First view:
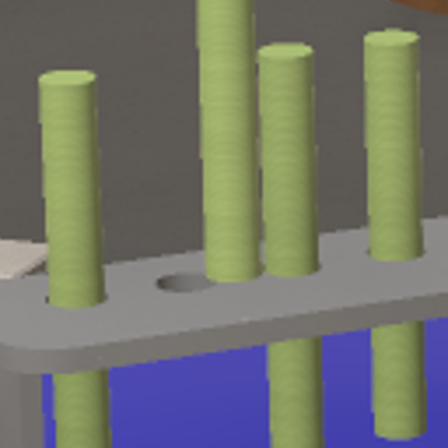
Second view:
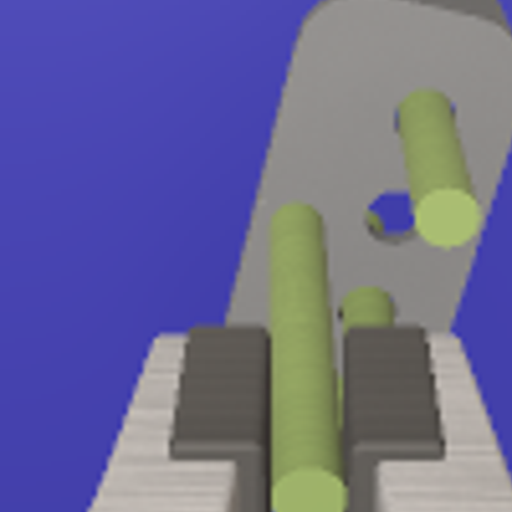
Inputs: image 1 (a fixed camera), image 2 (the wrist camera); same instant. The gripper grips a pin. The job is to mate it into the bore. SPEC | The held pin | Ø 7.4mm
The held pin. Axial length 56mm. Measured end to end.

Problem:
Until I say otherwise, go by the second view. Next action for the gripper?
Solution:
Move the pin 13.4 mm right and 1.9 mm farther from the camera. Then guide it straight in.
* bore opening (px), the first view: [185, 282]
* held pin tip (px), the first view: [233, 274]
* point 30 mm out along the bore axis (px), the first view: [177, 66]
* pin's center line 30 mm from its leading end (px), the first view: [227, 51]
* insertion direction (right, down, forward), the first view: [-0.01, 0.96, 0.30]
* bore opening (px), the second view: [395, 217]
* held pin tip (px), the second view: [296, 227]
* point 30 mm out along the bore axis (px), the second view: [411, 330]
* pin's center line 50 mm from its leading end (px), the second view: [307, 459]
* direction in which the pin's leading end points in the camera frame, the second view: [-0.03, -0.41, 0.91]
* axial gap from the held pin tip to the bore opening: 4.8 mm
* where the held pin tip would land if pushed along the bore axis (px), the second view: [297, 211]
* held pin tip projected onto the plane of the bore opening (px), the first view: [235, 309]
